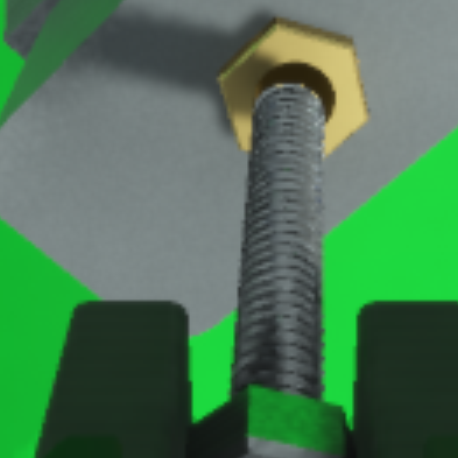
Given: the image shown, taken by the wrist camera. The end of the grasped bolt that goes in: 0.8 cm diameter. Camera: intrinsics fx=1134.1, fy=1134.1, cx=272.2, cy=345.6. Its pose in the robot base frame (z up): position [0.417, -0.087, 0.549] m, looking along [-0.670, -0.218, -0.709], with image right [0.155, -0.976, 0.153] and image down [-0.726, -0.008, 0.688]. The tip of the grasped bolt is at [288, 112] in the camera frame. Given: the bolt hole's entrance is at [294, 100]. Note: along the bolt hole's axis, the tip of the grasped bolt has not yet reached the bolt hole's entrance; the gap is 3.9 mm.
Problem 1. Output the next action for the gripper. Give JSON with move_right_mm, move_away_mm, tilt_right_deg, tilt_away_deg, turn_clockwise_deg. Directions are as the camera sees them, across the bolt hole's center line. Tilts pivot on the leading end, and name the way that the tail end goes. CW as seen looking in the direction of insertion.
{"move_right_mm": 0.7, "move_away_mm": 0.3, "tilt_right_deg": 2, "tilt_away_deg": -8, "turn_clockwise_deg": 0}
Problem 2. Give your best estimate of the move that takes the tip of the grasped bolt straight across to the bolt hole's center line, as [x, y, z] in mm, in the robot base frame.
[-0.1, -0.7, 0.1]
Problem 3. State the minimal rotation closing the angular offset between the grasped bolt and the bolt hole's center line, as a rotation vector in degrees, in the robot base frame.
[1, 8, -2]
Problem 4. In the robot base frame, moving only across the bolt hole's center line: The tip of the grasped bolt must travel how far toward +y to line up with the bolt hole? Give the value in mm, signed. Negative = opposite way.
-1
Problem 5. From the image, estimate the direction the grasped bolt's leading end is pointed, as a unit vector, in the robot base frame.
[0.01, -0.19, -0.98]
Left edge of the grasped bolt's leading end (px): [253, 113]
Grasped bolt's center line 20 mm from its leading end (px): [283, 223]
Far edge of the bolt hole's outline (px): [296, 138]
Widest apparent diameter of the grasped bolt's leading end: 70 px
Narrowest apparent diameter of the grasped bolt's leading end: 60 px
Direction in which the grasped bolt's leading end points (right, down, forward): [0.03, -0.69, 0.73]
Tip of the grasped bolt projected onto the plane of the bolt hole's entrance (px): [288, 98]
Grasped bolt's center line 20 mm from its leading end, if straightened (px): [291, 197]
